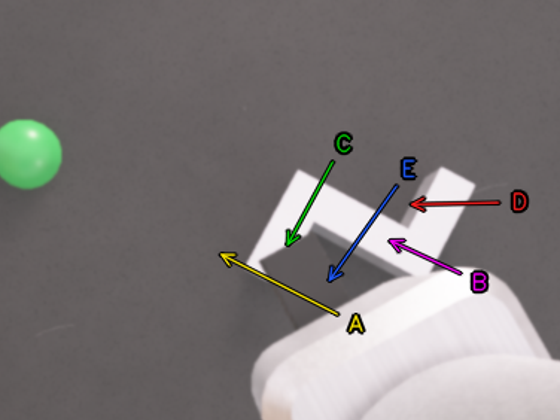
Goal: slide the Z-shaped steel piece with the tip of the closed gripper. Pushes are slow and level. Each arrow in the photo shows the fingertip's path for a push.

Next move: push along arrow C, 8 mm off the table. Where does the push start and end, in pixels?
From (332, 161) to (287, 244)

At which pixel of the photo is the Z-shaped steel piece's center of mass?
(355, 228)

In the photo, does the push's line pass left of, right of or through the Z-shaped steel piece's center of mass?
Left of it

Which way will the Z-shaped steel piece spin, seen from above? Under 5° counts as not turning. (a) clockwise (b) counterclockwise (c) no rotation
b
